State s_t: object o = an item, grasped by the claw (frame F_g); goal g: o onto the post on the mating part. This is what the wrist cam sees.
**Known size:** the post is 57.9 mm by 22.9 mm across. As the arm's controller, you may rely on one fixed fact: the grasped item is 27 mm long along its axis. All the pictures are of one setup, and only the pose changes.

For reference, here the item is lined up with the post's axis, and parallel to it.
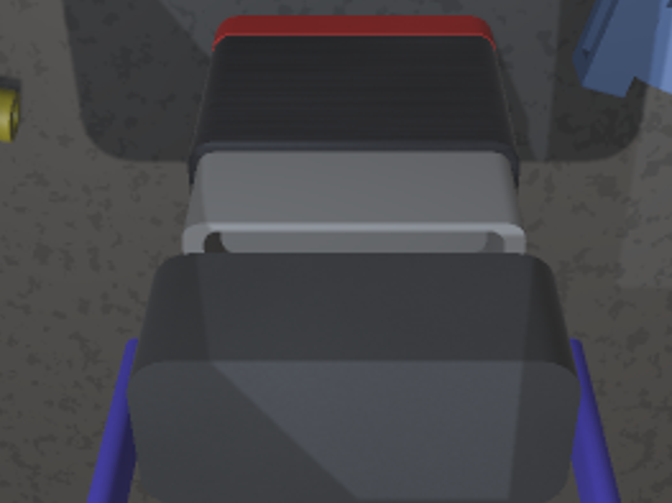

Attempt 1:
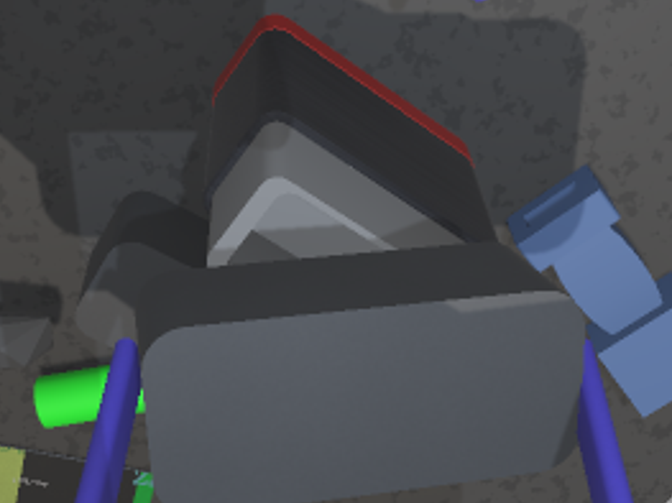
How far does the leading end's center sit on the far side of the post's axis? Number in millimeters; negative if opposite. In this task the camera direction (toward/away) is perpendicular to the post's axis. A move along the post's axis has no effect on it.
-5.5

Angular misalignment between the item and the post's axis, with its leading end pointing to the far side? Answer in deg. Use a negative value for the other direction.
12
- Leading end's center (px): (336,340)
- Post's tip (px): (368,300)

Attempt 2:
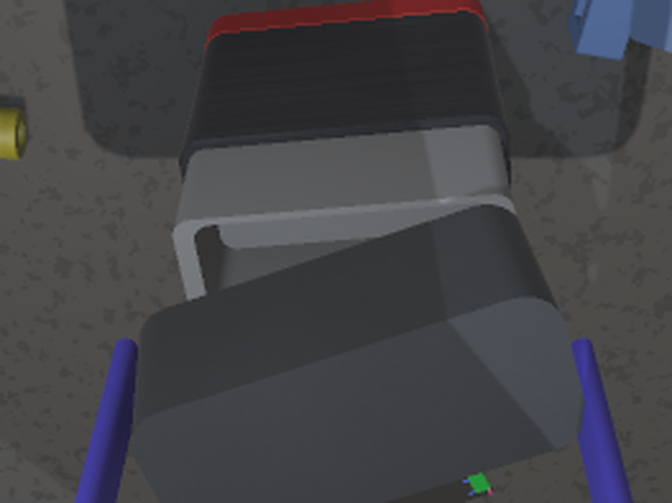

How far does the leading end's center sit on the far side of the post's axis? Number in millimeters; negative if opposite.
2.6

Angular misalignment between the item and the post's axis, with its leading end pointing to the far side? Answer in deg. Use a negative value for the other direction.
3
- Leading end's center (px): (344,328)
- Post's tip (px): (347,263)

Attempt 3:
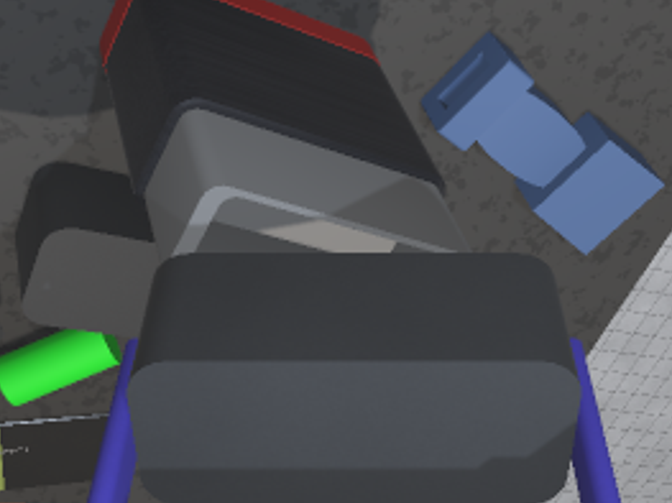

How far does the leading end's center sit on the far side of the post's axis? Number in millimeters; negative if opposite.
-8.0

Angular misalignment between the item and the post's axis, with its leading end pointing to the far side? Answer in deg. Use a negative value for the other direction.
10
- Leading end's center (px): (354,326)
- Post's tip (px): (327,271)
